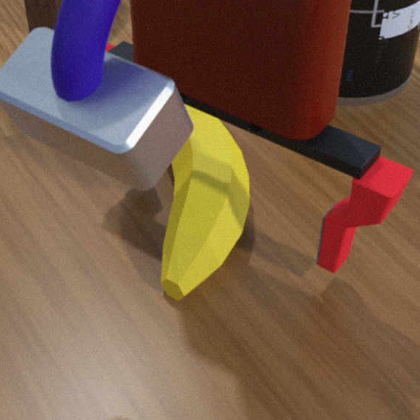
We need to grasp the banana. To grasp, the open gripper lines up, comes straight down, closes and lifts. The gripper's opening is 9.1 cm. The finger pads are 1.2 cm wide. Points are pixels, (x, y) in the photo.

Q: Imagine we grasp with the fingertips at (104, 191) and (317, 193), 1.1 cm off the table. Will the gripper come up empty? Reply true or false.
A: false
